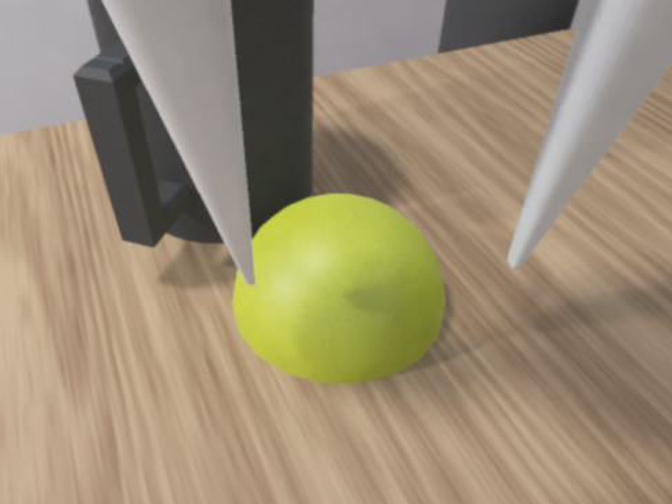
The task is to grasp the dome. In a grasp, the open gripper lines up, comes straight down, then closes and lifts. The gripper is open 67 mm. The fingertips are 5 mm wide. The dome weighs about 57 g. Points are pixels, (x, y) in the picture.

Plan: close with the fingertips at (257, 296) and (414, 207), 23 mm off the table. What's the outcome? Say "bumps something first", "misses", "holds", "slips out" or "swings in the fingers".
slips out
